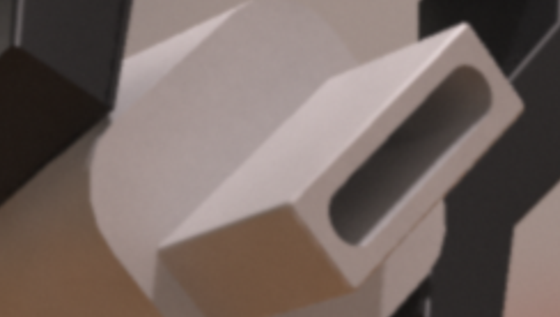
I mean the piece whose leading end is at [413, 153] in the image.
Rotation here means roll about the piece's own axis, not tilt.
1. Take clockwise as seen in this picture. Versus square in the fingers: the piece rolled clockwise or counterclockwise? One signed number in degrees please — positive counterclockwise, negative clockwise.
-22

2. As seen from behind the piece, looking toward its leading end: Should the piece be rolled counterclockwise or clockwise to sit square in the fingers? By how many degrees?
Clockwise, 22 degrees

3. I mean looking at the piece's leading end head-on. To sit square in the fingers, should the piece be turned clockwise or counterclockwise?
Counterclockwise

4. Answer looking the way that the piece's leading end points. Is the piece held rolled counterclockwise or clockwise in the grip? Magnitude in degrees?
Counterclockwise, 22 degrees
